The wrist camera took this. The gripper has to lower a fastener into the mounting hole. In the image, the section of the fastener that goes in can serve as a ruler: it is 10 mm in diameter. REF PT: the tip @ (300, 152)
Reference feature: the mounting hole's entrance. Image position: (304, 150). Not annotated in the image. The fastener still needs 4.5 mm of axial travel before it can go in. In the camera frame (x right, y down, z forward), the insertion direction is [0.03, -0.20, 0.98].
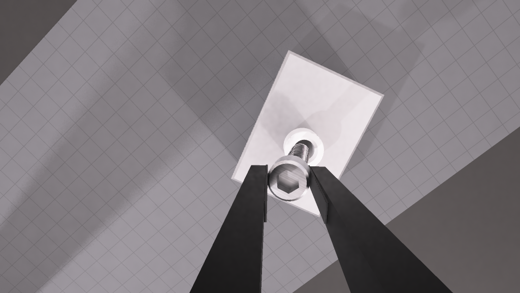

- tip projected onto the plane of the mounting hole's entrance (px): (299, 150)

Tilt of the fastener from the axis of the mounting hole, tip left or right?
right
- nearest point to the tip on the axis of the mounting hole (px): (305, 152)
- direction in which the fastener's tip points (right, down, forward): [0.23, -0.20, 0.95]
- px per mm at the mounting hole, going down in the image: 1.8

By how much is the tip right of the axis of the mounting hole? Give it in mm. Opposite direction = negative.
-2.5
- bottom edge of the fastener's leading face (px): (300, 161)
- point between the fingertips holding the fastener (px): (287, 172)

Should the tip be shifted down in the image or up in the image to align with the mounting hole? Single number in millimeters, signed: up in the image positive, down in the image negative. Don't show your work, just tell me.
0.0
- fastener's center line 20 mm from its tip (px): (296, 162)

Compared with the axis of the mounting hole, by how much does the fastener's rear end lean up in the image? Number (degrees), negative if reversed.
0
